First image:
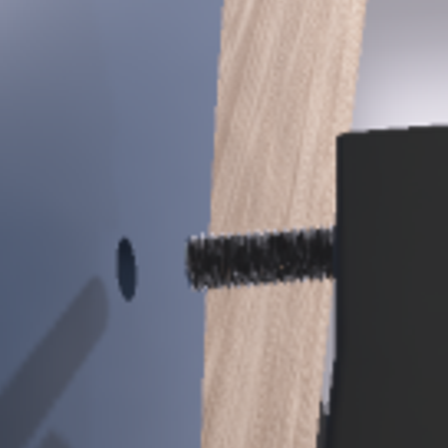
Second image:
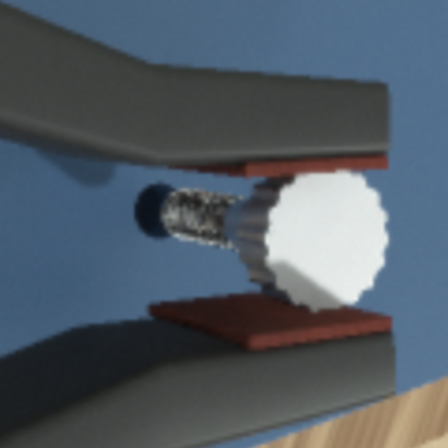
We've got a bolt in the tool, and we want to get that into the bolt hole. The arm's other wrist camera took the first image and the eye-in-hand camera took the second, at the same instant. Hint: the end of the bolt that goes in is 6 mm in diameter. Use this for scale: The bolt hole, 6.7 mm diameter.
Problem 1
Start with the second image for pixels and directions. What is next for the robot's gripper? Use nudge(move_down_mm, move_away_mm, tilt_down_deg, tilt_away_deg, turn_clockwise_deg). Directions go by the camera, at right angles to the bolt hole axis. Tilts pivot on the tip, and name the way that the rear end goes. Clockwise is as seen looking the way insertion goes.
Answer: nudge(0.1, 0.0, -2, -2, 0)
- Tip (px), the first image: x=190, y=263
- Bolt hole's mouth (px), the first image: x=126, y=269
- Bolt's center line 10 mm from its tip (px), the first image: x=285, y=256
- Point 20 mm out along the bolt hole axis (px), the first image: x=313, y=255
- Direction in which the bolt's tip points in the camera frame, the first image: [-1.00, 0.08, 0.02]
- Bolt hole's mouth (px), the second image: x=159, y=211
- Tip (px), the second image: x=183, y=213
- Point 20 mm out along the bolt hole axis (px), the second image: x=232, y=219
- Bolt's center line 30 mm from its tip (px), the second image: x=318, y=237
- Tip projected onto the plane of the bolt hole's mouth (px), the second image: x=159, y=210
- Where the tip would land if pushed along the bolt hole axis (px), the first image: x=126, y=268
